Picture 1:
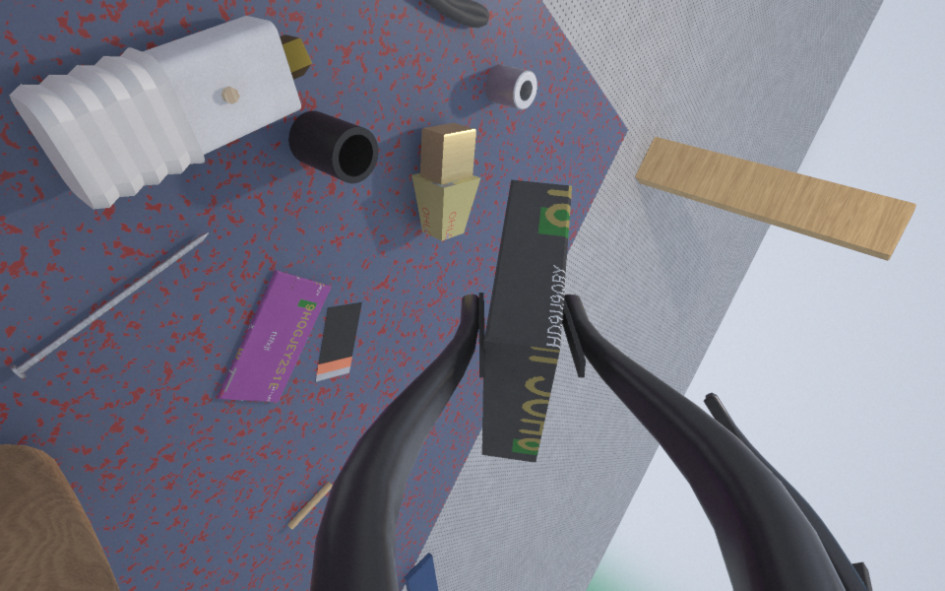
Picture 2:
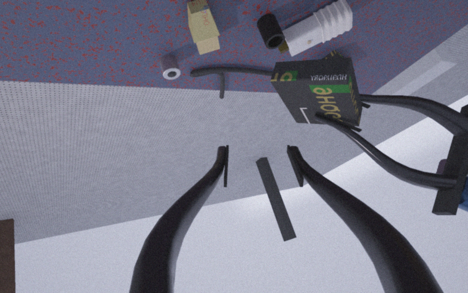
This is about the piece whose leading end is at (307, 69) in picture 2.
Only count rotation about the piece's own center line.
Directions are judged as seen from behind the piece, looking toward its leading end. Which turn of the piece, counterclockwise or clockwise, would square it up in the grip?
Counterclockwise
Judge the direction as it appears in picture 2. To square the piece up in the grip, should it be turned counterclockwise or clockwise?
Clockwise
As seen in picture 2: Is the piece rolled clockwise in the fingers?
No
